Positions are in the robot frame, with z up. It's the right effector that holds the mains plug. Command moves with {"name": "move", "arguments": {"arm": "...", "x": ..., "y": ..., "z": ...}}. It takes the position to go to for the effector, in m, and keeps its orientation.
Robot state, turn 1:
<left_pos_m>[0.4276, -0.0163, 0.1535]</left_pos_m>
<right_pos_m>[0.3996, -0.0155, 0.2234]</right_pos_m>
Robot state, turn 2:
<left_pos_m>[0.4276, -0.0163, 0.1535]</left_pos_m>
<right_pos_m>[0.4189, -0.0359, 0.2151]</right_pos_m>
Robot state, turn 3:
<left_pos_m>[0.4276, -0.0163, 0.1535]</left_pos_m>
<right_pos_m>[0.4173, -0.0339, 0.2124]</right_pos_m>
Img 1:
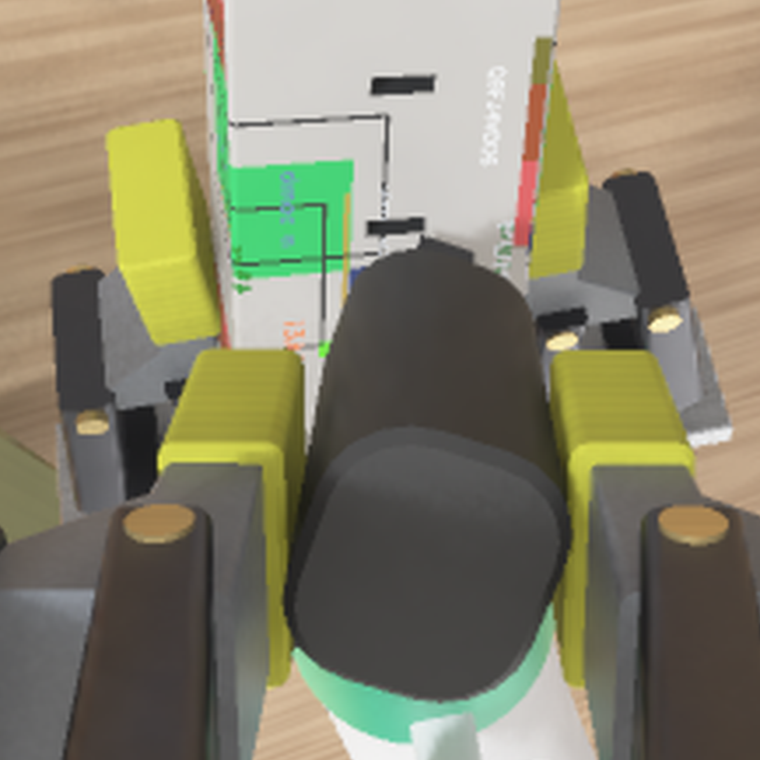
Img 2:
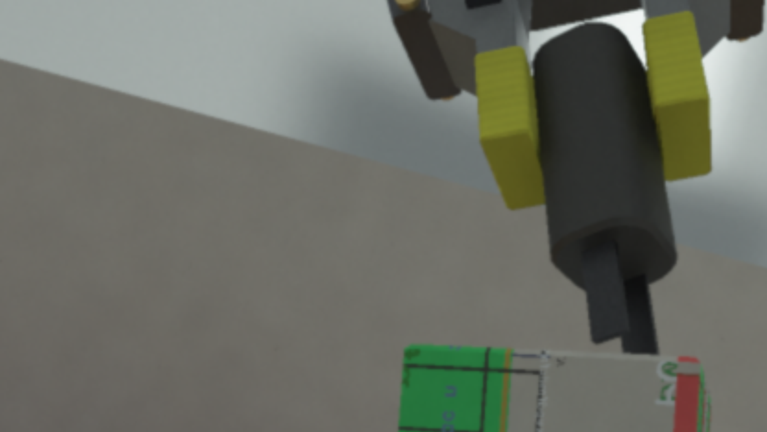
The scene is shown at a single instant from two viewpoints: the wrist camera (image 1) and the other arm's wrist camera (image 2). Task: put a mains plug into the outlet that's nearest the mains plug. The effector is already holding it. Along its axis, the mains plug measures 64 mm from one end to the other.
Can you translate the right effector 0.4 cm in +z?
{"name": "move", "arguments": {"arm": "right", "x": 0.4173, "y": -0.0339, "z": 0.2164}}
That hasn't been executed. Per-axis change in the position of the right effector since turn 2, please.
[-0.0016, 0.0020, -0.0027]
